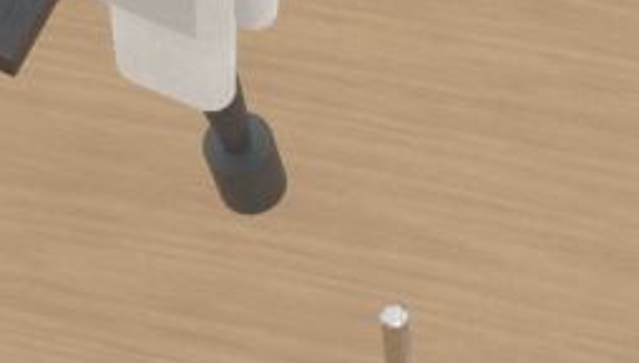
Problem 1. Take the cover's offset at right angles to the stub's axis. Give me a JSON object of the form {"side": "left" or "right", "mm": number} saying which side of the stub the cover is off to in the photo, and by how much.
{"side": "left", "mm": 24.9}

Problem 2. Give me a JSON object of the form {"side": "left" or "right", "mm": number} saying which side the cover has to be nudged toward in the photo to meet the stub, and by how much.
{"side": "right", "mm": 24.9}

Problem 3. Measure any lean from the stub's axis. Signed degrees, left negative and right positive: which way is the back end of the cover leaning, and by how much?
-5°

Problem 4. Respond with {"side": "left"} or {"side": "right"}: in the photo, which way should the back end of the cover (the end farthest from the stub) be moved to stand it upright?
{"side": "right"}

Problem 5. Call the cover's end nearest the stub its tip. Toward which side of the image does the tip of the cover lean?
Right

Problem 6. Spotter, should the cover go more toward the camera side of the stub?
Yes

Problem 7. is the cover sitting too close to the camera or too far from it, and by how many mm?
too far from the camera, 13.2 mm

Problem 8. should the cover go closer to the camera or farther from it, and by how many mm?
closer to the camera, 13.2 mm

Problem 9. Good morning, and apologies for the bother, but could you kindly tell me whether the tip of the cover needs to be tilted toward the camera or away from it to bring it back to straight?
Toward

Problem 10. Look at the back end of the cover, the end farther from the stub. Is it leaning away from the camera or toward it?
Toward it

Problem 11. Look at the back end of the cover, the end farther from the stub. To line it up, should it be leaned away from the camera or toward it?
Away
